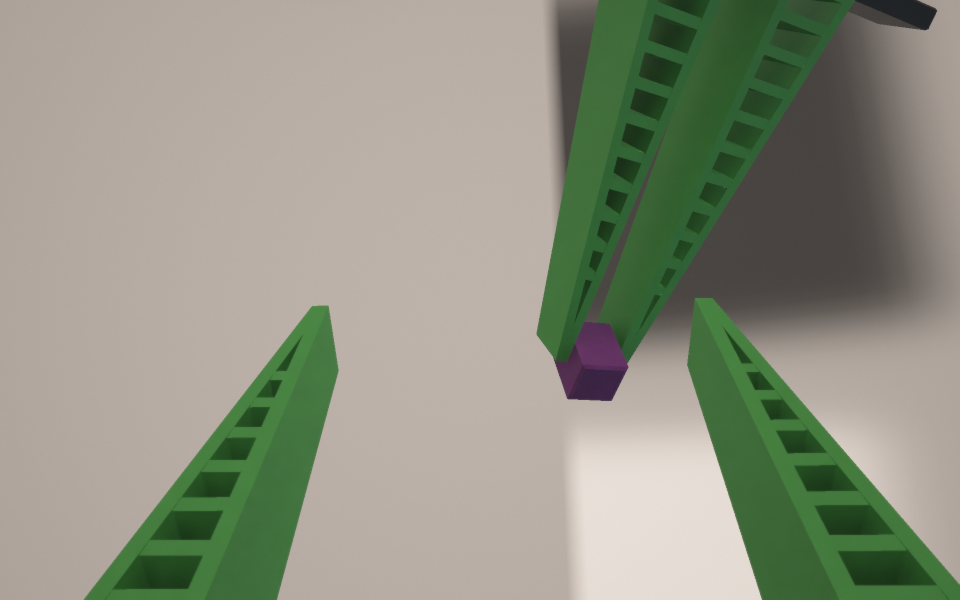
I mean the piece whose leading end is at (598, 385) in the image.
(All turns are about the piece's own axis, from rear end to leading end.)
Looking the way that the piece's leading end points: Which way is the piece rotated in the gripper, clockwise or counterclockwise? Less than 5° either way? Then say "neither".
clockwise
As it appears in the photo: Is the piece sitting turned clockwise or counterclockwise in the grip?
counterclockwise
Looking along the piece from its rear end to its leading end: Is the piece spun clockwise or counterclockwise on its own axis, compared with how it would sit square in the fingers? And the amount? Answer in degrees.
8° clockwise
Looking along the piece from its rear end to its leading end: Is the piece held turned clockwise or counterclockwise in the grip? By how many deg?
8° clockwise
